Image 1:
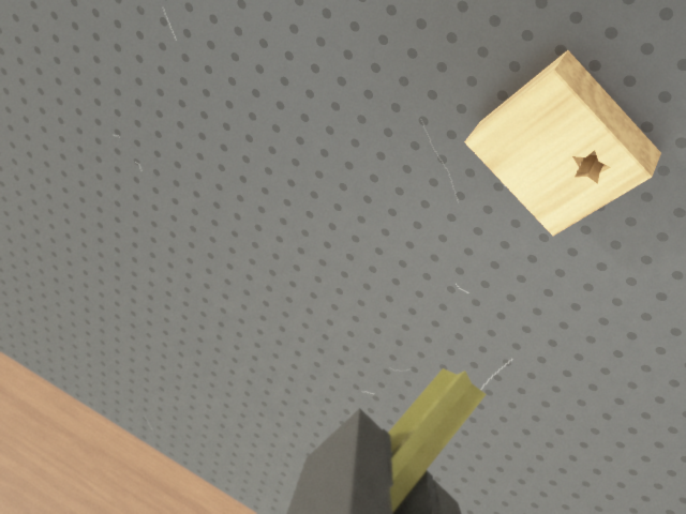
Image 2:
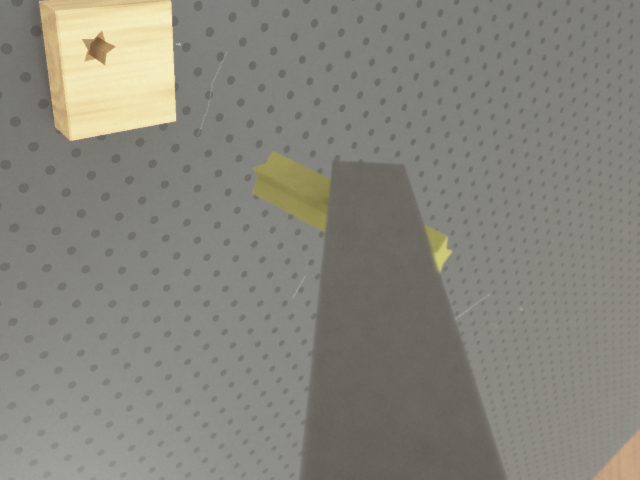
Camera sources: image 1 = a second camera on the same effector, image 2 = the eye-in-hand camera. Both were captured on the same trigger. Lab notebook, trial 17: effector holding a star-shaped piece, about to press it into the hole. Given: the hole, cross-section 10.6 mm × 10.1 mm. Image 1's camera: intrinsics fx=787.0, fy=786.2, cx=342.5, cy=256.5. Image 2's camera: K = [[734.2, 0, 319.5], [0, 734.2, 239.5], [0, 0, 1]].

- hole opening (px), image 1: (589,167)
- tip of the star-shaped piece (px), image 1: (463,385)
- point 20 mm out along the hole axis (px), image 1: (570,205)
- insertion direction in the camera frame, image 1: [0.46, -0.57, 0.68]
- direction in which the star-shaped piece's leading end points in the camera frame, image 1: [0.63, -0.60, 0.49]
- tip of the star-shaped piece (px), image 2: (266,174)
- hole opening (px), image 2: (97,48)
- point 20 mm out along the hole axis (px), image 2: (126,67)
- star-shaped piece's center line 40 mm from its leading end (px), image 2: (427,256)
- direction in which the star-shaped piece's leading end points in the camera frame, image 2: [-0.77, -0.42, 0.49]
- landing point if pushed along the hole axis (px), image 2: (96,59)
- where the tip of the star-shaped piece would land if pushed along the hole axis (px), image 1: (584,157)

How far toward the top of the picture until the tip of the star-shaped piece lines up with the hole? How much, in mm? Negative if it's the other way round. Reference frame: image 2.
3.0

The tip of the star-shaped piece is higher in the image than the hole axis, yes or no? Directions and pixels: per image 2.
no

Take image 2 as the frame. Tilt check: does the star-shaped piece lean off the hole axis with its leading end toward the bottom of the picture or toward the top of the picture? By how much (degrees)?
up, 5°

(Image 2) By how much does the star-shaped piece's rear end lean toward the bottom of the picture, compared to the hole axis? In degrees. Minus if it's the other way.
5

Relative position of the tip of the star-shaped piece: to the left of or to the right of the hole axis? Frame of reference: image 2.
left

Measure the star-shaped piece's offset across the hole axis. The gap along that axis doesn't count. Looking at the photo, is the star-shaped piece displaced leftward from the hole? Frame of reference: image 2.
Yes
